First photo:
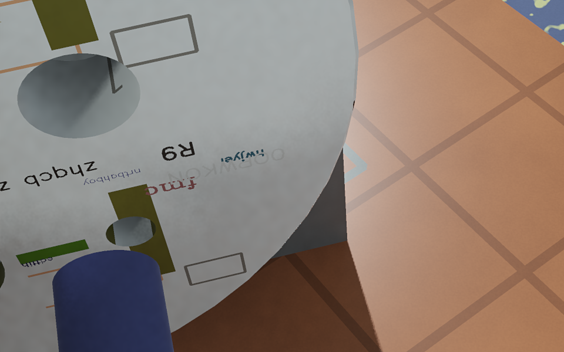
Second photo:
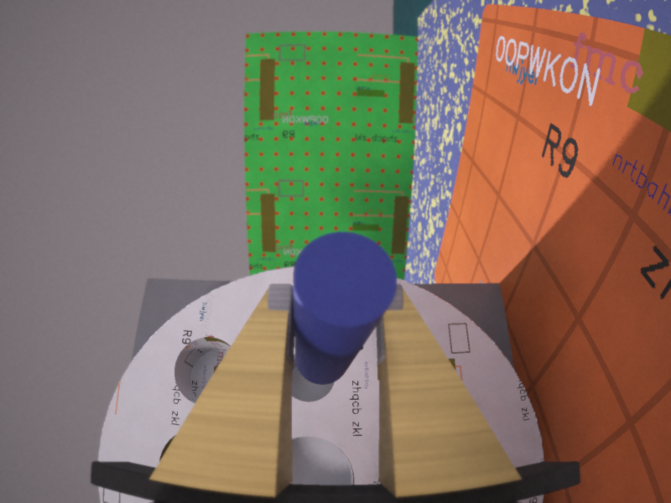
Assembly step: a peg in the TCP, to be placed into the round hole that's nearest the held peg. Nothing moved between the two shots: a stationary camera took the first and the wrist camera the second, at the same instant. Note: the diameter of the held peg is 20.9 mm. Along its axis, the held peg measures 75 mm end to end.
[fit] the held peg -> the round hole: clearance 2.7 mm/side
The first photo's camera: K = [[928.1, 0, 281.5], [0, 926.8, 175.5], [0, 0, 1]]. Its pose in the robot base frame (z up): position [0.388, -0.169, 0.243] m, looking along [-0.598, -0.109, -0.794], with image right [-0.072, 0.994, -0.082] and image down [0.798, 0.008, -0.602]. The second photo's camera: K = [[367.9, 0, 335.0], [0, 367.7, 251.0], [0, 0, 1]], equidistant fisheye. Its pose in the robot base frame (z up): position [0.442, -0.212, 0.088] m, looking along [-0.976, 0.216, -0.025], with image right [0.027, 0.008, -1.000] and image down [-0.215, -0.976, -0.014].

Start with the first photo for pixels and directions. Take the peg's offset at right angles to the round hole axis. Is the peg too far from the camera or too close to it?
Too far from the camera, by 7.0 mm.
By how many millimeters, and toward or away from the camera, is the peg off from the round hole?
7.0 mm away from the camera.
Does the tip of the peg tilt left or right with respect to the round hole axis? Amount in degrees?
0 degrees
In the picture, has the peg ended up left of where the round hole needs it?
No
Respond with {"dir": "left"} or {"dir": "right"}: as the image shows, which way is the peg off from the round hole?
{"dir": "right"}
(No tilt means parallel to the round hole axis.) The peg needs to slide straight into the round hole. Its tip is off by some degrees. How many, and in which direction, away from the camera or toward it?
4 degrees, toward the camera.
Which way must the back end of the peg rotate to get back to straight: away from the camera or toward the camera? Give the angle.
Toward the camera, 4°
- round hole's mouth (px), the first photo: (79, 97)
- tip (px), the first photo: (106, 278)
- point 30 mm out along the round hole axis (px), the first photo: (93, 205)
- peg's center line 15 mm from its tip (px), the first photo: (116, 347)
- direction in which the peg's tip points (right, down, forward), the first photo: [-0.22, -0.81, 0.55]
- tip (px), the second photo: (322, 358)
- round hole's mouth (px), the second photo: (308, 376)
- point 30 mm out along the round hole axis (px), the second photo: (305, 363)
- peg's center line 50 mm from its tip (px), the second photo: (334, 317)
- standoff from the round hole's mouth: 42.8 mm
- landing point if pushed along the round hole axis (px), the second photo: (322, 377)
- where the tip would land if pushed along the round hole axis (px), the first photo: (86, 119)
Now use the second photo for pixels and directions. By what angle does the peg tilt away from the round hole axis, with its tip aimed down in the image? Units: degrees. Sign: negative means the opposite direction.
0
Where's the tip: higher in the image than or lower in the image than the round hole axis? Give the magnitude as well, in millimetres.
lower, 0.4 mm
